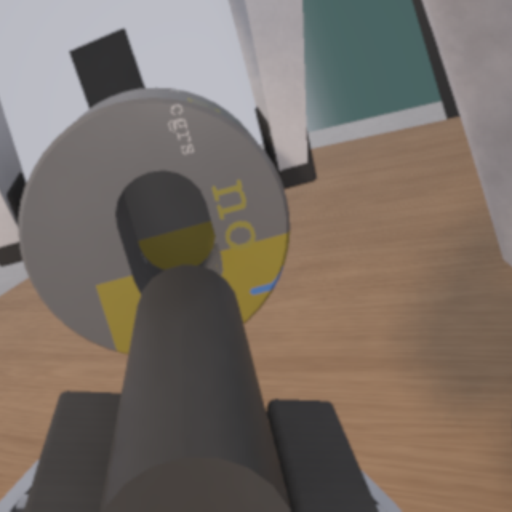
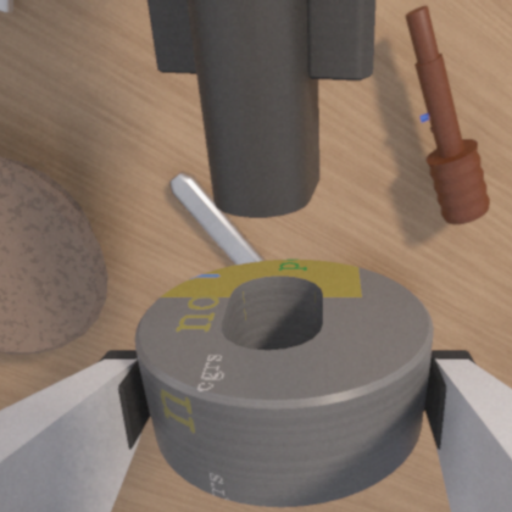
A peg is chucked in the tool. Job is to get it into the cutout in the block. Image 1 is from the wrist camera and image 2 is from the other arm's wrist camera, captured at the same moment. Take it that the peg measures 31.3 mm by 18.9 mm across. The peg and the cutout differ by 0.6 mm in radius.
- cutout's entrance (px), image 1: (169, 242)
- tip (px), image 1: (192, 347)
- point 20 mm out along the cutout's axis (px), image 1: (168, 282)
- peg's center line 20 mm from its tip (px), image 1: (195, 413)
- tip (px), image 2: (269, 187)
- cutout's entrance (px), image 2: (274, 308)
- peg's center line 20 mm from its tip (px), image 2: (262, 79)
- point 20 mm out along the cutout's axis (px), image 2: (269, 213)
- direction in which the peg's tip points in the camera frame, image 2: [0.01, 0.79, 0.61]
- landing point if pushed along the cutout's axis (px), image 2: (275, 282)
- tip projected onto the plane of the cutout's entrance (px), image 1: (189, 294)
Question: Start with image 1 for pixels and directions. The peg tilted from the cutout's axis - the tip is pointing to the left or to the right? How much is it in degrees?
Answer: 1° right
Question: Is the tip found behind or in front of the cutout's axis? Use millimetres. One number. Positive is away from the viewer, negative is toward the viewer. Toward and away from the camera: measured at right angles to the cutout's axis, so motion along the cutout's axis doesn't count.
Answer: +12.3
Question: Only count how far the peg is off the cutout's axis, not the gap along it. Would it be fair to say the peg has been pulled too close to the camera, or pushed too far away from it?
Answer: pushed
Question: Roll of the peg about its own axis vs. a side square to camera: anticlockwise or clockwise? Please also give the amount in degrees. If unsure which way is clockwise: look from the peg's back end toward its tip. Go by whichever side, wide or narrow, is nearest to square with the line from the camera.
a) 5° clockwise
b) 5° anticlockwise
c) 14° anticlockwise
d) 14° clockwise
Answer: b
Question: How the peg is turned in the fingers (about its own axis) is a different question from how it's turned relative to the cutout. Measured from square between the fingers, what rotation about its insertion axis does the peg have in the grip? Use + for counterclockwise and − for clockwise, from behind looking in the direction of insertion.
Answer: 11°
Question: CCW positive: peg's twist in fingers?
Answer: +11°
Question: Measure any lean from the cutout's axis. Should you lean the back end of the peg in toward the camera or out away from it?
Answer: away
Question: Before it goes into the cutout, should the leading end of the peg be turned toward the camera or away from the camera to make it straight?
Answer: toward
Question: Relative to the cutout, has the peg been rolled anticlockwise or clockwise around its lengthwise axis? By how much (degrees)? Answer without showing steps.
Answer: 8° clockwise
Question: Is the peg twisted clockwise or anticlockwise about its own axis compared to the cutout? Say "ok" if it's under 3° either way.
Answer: clockwise
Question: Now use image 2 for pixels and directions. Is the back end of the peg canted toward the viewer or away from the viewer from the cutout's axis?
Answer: toward
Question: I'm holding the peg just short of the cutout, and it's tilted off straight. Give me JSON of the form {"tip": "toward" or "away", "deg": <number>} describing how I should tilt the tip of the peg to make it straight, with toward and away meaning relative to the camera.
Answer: {"tip": "toward", "deg": 4}
